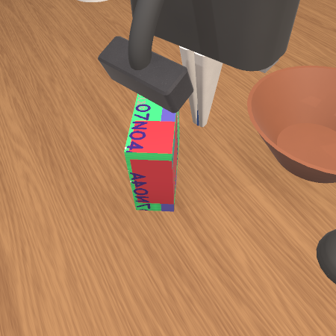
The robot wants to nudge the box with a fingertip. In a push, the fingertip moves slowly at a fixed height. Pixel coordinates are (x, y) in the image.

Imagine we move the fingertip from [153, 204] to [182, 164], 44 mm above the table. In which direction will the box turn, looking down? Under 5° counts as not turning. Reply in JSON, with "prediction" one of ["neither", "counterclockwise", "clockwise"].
{"prediction": "counterclockwise"}

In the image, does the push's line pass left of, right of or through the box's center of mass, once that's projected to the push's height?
Right of it

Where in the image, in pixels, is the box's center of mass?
[157, 144]

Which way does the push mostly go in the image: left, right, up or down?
up
